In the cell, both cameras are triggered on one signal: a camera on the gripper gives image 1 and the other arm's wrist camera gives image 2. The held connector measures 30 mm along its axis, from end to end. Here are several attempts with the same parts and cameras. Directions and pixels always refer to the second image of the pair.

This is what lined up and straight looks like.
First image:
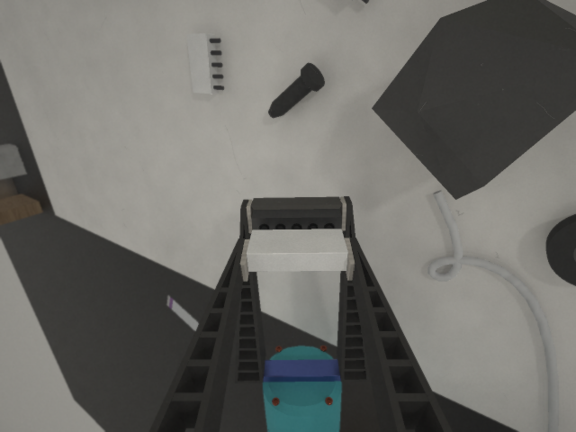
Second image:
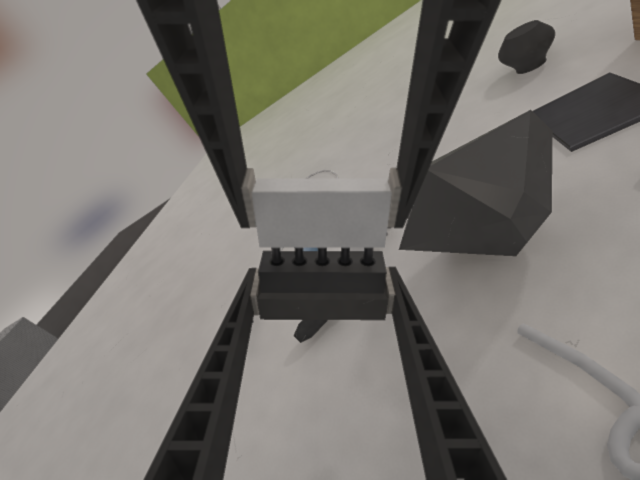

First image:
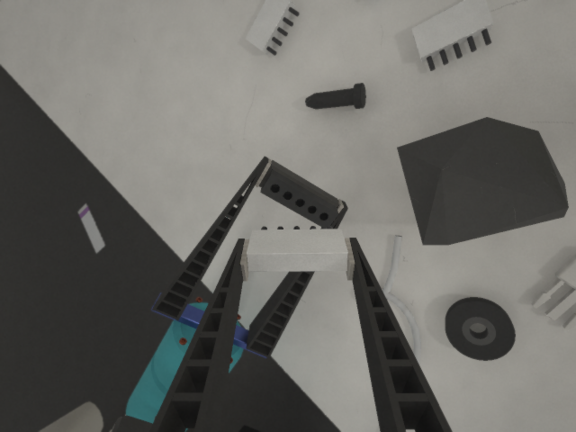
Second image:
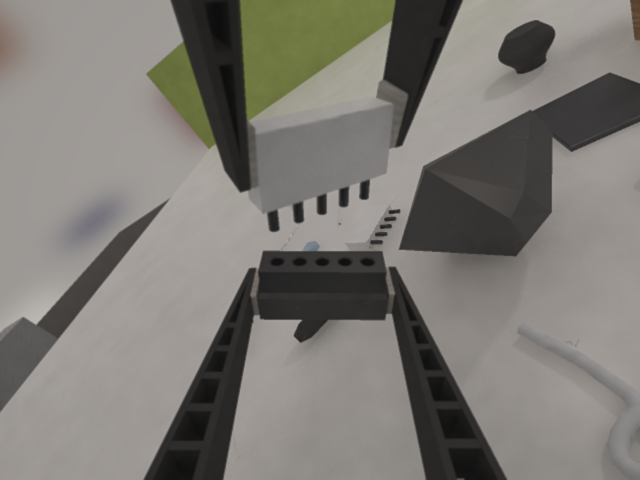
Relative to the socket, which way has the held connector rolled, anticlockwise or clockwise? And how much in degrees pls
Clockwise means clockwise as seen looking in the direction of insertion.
anticlockwise, 33°
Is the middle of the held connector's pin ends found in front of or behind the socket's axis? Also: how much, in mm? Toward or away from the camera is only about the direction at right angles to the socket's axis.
in front, 5 mm
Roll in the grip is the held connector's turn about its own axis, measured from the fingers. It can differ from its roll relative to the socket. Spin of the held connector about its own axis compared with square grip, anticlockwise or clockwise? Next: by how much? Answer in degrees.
0°
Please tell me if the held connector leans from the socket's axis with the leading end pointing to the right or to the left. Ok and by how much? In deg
0°
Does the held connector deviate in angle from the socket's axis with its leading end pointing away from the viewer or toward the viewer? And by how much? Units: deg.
away, 1°
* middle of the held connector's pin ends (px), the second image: x=321, y=212
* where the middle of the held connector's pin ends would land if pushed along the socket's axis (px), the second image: x=322, y=269

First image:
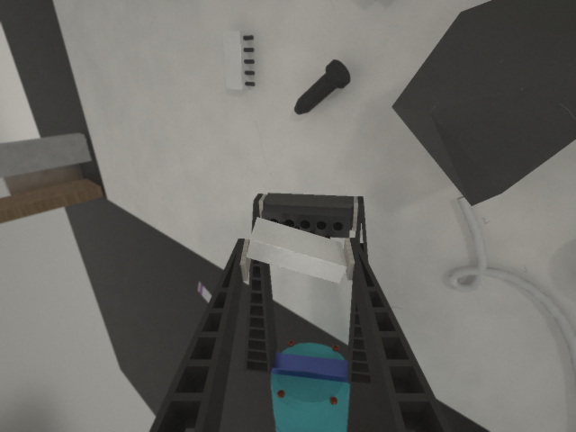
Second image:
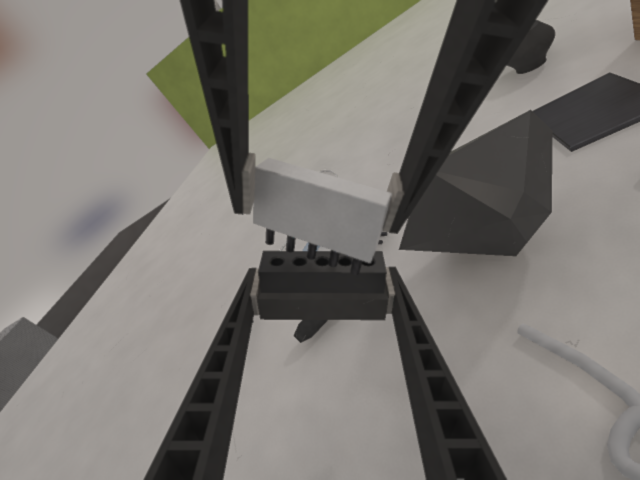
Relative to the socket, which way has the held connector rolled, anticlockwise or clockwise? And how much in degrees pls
clockwise, 20°
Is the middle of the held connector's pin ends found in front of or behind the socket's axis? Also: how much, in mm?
in front, 1 mm
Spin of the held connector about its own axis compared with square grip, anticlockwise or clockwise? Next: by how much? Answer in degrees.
clockwise, 20°
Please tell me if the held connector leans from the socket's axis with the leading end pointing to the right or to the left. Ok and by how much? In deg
left, 8°
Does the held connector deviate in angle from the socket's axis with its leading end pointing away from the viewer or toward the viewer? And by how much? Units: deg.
0°
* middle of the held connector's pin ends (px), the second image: x=311, y=256
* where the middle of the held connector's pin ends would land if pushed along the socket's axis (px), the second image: x=311, y=262

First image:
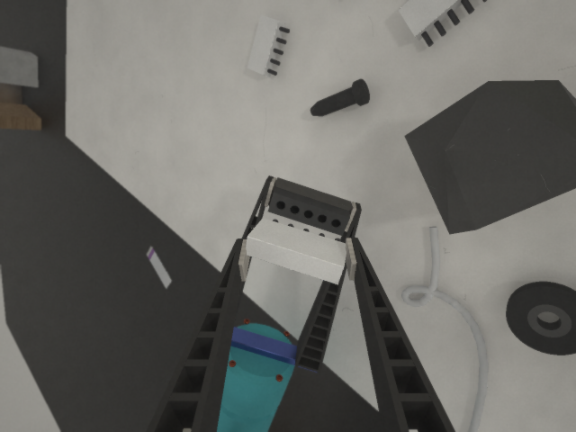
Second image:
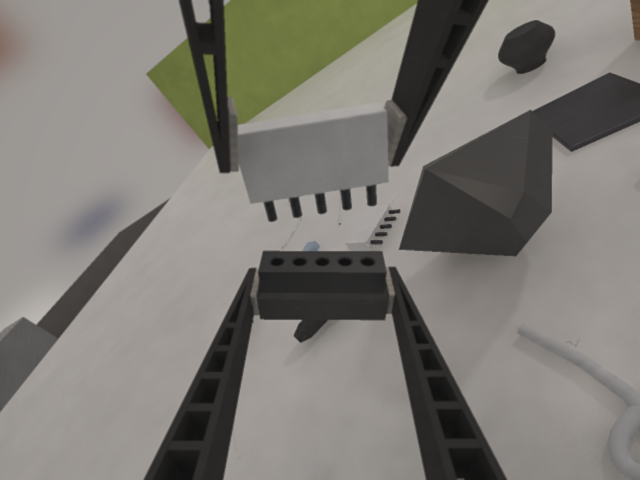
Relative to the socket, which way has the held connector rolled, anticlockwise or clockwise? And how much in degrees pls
anticlockwise, 5°
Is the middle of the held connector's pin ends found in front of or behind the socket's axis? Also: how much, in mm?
0 mm
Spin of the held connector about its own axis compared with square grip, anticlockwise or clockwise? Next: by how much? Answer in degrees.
clockwise, 14°
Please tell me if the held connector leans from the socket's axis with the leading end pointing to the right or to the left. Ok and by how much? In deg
right, 7°
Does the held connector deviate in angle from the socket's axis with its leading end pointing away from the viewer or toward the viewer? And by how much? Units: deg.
0°
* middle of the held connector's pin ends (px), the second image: x=322, y=211
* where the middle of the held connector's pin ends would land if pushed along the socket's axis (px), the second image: x=322, y=261
